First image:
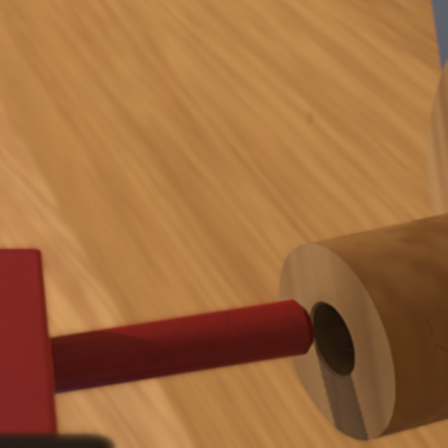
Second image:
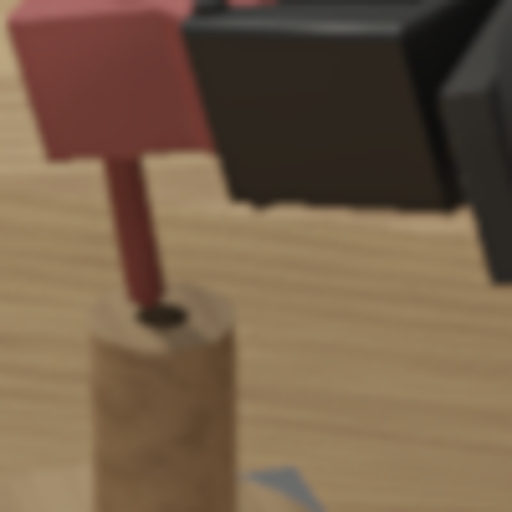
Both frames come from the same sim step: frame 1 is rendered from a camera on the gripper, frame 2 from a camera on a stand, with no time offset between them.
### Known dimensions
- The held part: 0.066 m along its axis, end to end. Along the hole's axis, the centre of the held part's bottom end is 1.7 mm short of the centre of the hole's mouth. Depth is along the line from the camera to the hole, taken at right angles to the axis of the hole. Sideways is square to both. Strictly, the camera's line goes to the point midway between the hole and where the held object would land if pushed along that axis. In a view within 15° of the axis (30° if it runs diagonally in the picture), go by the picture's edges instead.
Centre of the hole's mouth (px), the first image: [331, 339]
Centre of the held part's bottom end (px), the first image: [305, 325]
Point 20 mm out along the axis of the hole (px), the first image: [137, 386]
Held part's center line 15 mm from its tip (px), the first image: [154, 349]
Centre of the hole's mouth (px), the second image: [162, 315]
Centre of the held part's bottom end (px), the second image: [148, 300]
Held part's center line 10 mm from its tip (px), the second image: [135, 231]
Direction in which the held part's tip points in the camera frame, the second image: [0.19, 0.88, 0.43]
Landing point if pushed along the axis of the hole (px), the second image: [148, 312]
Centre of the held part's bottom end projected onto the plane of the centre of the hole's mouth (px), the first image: [320, 321]
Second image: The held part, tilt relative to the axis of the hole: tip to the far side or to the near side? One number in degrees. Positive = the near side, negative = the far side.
-1
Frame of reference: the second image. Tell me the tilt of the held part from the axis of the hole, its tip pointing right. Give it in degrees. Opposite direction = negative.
8
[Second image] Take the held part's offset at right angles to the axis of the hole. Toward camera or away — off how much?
1.0 mm away from the camera.
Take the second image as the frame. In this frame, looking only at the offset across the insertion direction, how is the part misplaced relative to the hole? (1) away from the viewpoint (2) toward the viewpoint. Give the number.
1
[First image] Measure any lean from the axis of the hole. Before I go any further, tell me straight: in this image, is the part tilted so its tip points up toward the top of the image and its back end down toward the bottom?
No
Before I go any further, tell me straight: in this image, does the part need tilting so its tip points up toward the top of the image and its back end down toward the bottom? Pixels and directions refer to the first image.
Yes
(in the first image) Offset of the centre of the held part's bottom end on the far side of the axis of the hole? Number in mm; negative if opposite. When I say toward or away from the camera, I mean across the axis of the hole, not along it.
0.8
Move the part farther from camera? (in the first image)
No
